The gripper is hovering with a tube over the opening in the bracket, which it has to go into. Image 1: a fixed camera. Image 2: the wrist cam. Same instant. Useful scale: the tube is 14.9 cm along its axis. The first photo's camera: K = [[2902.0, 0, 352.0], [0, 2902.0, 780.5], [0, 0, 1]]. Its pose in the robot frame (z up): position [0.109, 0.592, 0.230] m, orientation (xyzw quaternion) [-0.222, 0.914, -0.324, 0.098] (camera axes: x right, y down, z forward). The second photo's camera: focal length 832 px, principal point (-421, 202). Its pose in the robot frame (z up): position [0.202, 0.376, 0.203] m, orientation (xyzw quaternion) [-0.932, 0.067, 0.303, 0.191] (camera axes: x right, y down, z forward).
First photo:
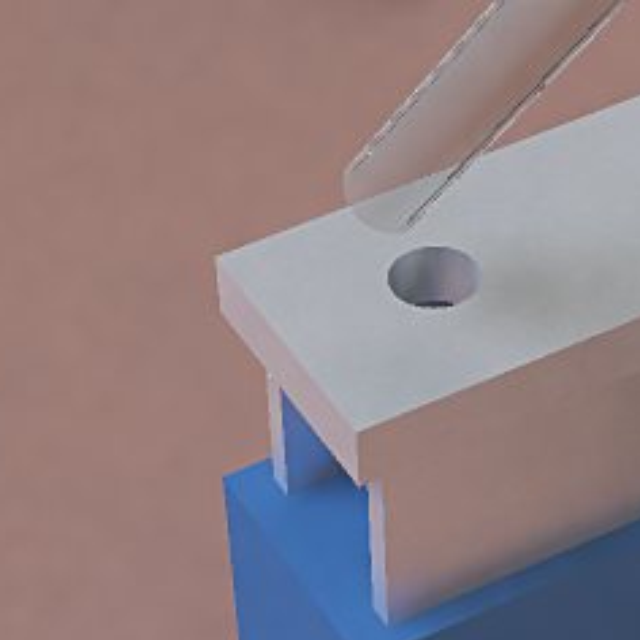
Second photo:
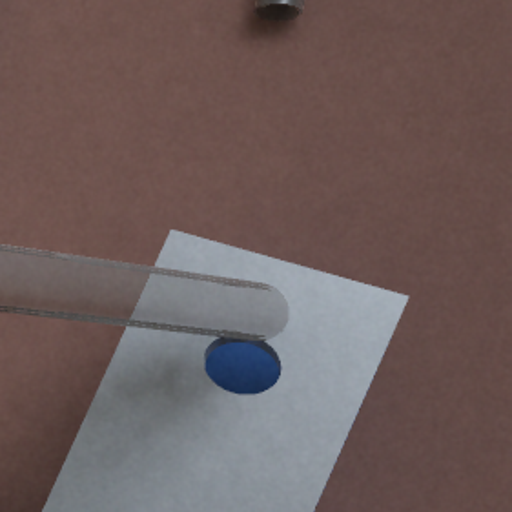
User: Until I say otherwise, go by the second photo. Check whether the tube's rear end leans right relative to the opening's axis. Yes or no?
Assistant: no
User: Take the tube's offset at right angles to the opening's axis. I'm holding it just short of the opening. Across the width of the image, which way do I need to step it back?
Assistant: To the left.
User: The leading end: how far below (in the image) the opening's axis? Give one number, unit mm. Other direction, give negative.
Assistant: -4.8
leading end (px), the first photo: (381, 195)
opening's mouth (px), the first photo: (434, 277)
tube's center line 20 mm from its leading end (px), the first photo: (489, 77)
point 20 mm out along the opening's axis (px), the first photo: (431, 106)
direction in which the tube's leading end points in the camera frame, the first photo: [-0.46, 0.34, 0.82]
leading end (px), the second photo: (255, 311)
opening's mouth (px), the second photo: (241, 363)
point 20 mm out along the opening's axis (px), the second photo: (241, 337)
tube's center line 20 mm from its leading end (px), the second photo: (151, 297)
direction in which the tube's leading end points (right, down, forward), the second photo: [0.94, 0.13, 0.32]
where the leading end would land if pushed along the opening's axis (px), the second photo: (254, 329)
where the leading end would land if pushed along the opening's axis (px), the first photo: (385, 298)
